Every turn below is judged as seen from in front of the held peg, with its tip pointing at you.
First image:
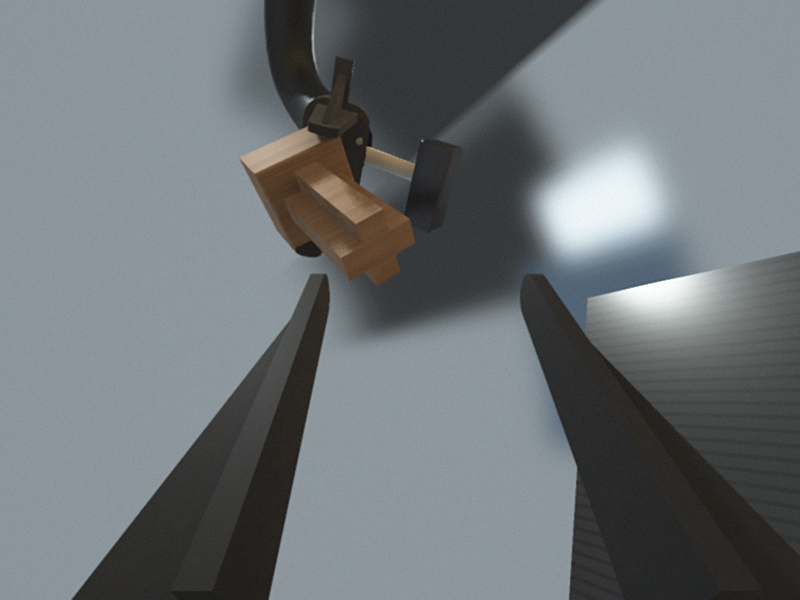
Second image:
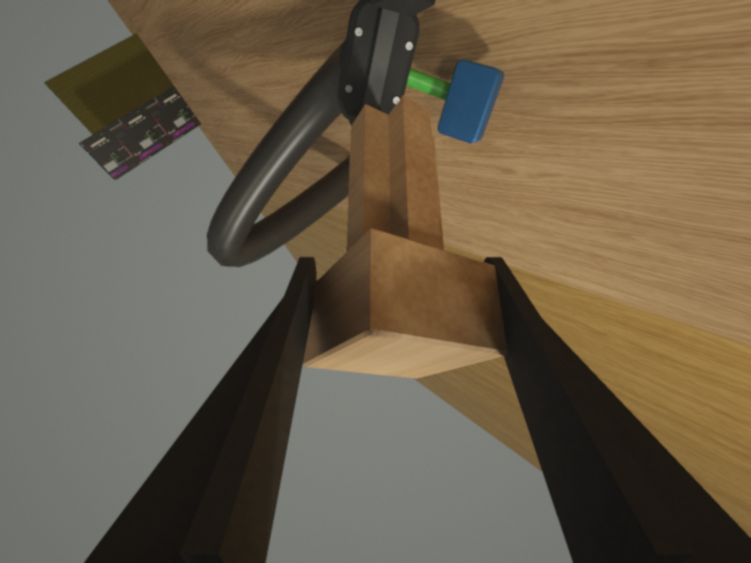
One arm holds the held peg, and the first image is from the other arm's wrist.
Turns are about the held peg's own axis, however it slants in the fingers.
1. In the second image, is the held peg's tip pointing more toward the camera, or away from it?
away

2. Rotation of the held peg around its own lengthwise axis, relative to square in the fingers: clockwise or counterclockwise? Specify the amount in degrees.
30° counterclockwise

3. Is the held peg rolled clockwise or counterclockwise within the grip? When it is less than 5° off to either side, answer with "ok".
counterclockwise
